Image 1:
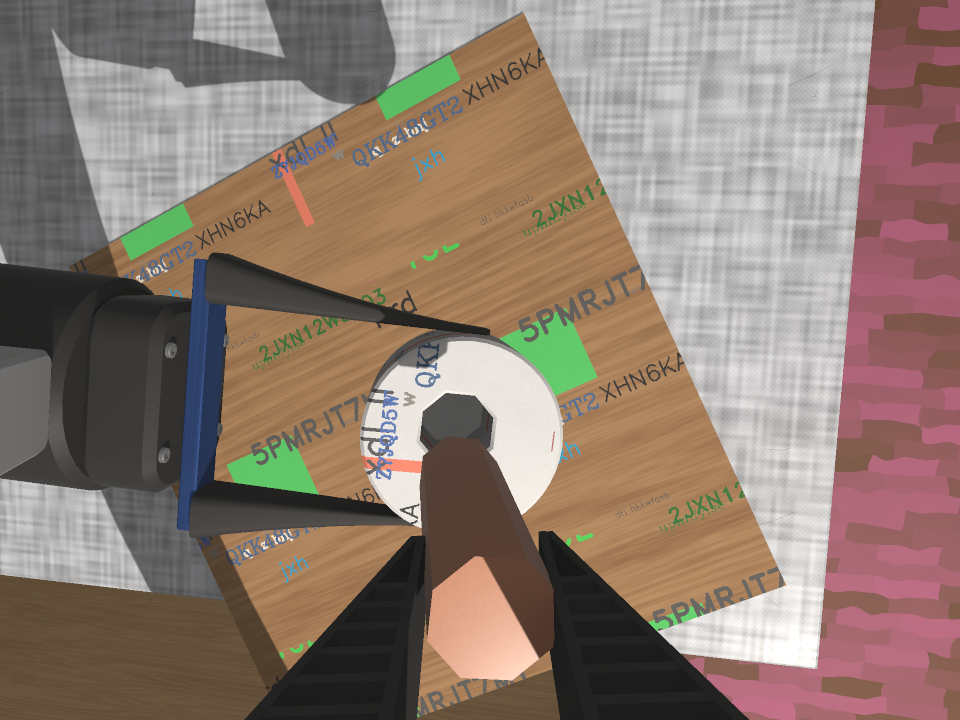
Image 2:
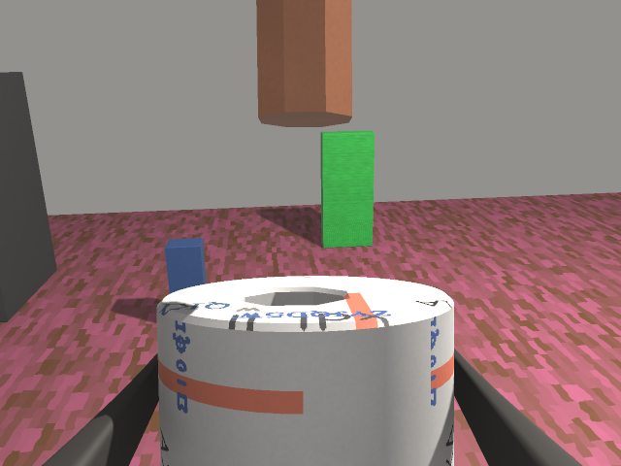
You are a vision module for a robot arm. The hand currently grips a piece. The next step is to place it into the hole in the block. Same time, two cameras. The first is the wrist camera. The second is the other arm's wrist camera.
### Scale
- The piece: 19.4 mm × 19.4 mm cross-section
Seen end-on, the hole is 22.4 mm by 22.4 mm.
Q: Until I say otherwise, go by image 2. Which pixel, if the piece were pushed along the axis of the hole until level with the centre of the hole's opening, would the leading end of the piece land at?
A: (307, 296)
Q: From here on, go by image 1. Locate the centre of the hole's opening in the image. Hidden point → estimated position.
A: (456, 429)
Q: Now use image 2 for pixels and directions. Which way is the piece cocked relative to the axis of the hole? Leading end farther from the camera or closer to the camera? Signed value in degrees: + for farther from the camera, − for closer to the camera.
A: 0
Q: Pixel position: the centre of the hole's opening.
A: (293, 295)
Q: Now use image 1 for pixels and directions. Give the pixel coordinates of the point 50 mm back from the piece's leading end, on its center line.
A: (477, 552)
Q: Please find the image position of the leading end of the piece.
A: (458, 474)
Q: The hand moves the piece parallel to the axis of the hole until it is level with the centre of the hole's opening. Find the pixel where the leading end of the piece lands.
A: (450, 439)
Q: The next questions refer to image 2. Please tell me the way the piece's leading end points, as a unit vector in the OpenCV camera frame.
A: [0.01, 1.00, 0.04]
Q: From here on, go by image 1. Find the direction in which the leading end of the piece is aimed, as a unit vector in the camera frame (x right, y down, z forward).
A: [-0.10, -0.13, 0.99]
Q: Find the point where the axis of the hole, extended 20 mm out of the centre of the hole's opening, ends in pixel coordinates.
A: (461, 445)
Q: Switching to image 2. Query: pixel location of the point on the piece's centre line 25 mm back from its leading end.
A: (303, 0)
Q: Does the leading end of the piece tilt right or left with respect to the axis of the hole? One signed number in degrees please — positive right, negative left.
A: 0
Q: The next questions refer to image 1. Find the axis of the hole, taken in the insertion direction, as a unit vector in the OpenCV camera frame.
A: [-0.10, -0.13, 0.99]
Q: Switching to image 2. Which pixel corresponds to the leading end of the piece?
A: (305, 120)
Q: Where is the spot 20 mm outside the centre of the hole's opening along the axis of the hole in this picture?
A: (291, 204)
